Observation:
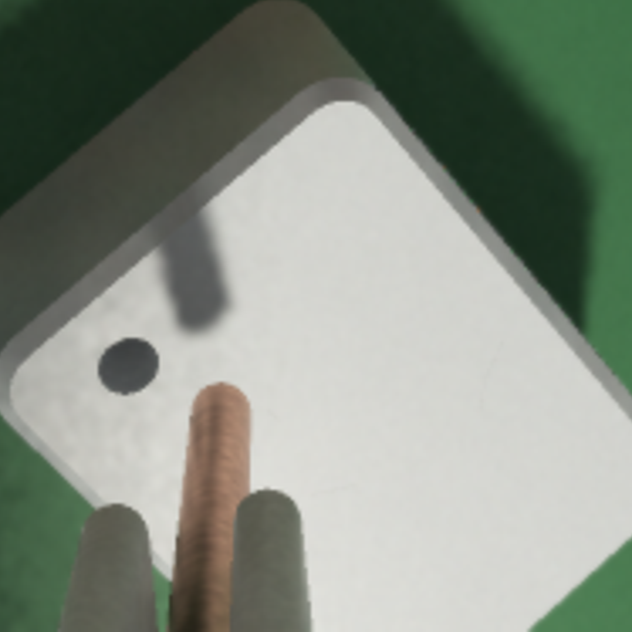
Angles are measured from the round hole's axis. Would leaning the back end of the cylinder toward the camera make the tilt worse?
Yes
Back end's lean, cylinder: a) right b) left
b
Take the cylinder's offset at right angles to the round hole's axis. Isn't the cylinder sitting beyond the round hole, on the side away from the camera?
Yes
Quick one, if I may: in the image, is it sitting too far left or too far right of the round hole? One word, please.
right
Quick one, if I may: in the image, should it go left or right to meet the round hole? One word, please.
left
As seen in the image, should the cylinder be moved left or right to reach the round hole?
Left
